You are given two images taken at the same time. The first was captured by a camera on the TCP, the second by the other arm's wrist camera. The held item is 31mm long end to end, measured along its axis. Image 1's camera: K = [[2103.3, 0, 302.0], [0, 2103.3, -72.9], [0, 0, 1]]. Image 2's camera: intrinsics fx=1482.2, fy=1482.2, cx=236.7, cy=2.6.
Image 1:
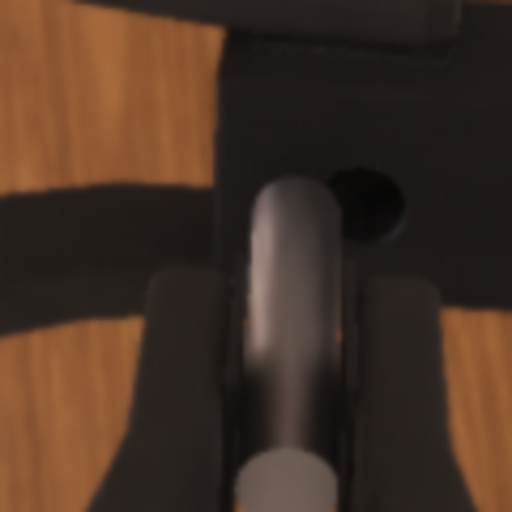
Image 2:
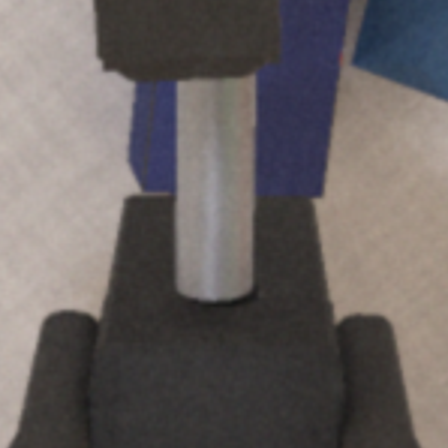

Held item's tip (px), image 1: (296, 212)
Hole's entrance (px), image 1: (360, 207)
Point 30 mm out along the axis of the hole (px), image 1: (344, 471)
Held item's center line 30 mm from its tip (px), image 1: (287, 483)
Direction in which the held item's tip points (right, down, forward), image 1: [0.02, -0.42, 0.91]
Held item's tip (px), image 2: (214, 285)
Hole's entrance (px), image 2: (222, 289)
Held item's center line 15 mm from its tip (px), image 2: (216, 105)
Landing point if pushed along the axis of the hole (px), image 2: (213, 312)
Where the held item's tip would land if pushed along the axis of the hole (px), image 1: (298, 195)
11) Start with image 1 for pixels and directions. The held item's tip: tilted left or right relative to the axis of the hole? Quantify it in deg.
Left, 2°
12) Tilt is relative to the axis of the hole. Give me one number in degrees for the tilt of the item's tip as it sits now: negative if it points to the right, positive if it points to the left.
+2°
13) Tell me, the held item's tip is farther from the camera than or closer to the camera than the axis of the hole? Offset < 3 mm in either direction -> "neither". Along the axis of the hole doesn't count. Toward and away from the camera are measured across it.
neither
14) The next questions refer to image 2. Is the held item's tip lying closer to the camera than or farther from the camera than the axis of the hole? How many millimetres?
Closer, 4.6 mm
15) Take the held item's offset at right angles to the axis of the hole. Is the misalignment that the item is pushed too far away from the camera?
No
